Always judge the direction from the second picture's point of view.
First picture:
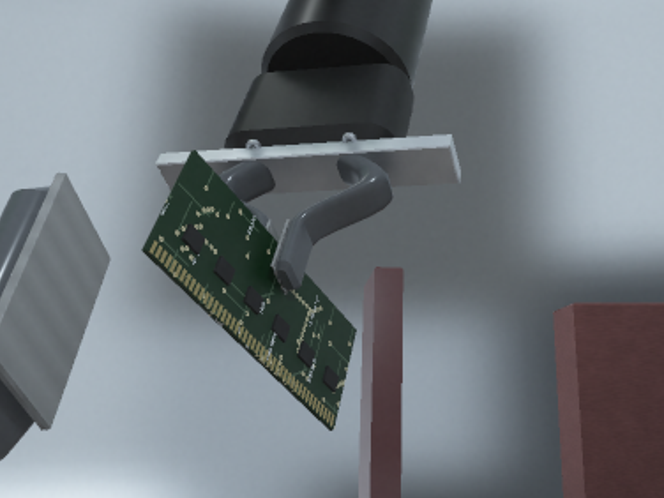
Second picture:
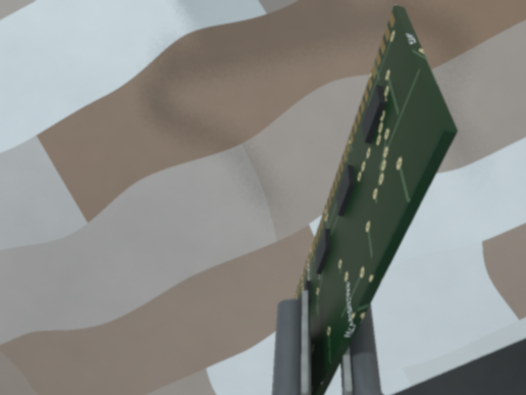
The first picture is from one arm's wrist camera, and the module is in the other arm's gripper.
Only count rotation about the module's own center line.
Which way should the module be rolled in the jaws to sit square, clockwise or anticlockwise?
anticlockwise
